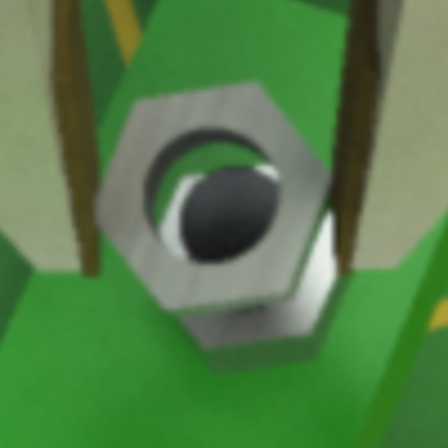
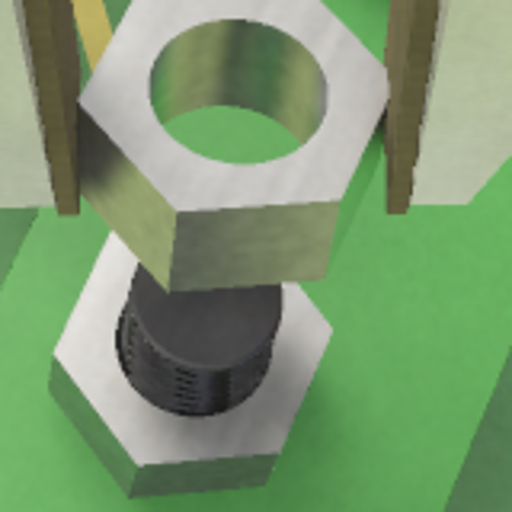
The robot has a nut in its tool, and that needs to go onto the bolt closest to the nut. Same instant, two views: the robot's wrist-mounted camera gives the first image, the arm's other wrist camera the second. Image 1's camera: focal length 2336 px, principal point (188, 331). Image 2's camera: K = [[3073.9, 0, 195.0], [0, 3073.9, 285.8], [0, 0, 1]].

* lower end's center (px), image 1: (220, 209)
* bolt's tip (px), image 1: (234, 217)
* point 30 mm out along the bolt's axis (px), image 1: (192, 71)
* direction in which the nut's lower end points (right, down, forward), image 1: [0.10, 0.06, 0.99]
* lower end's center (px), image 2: (226, 176)
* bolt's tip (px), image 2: (207, 295)
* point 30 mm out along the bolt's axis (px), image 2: (262, 112)
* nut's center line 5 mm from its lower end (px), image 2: (233, 126)
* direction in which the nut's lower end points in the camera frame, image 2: [-0.07, 0.55, 0.83]
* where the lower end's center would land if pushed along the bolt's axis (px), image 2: (207, 242)
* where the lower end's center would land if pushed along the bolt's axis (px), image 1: (235, 257)
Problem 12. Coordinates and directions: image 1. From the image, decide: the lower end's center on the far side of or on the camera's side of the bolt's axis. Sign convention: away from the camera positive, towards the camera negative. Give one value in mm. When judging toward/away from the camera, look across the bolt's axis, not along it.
-3.4
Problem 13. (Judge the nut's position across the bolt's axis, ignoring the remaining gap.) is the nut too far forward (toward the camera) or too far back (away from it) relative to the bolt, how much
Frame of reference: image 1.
too far forward, 3.4 mm
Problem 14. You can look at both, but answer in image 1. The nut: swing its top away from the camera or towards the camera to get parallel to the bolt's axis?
away
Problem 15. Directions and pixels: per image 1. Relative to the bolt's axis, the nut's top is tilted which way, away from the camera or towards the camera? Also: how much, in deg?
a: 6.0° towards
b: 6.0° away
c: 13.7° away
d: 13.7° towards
d
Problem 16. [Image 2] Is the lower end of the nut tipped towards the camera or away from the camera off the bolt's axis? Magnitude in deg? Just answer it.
13.2° towards
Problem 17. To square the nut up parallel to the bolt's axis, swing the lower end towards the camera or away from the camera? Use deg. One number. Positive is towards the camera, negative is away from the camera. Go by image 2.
-13.2
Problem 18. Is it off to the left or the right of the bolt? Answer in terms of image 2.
left
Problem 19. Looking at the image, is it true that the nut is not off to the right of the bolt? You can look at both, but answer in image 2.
Yes
